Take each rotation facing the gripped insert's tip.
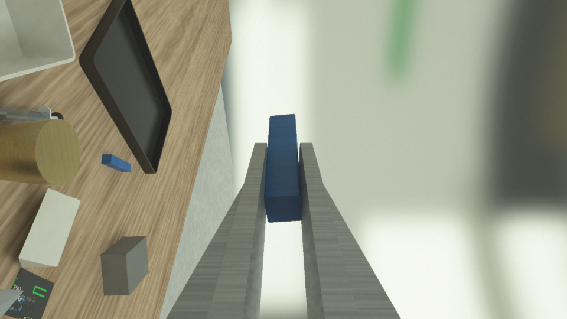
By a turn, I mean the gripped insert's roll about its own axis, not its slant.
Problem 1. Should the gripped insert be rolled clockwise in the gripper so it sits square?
No
